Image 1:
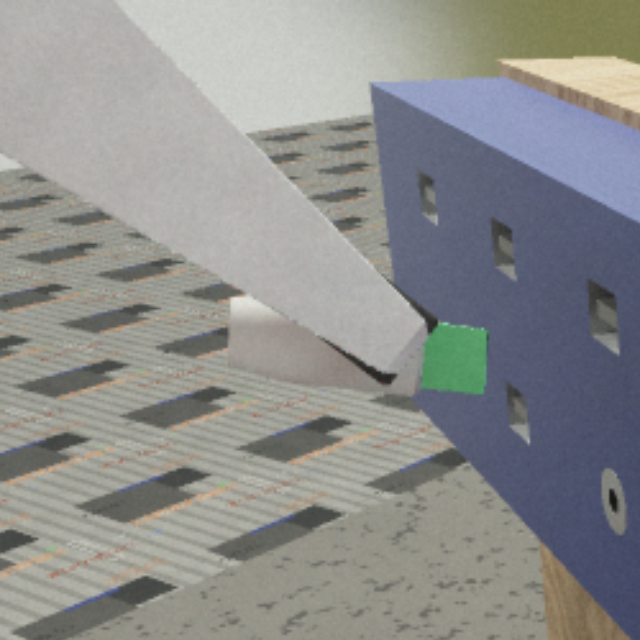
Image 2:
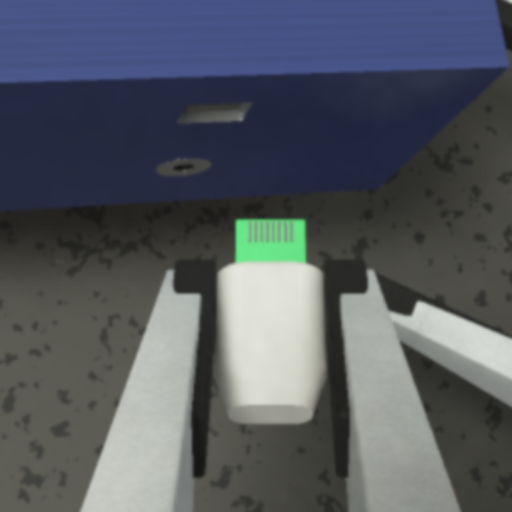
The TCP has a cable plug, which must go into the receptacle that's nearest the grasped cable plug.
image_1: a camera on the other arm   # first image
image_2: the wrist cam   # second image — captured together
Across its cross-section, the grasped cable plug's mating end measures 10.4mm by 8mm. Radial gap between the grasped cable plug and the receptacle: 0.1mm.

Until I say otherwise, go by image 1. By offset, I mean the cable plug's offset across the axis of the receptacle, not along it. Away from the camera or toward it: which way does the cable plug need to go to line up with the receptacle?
away

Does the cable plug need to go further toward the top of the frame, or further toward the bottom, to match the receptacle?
Further toward the top

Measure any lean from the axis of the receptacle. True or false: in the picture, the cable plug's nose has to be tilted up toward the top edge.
True

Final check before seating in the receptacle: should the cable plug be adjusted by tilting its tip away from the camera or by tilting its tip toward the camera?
It should be adjusted by tilting its tip 7° away from the camera.
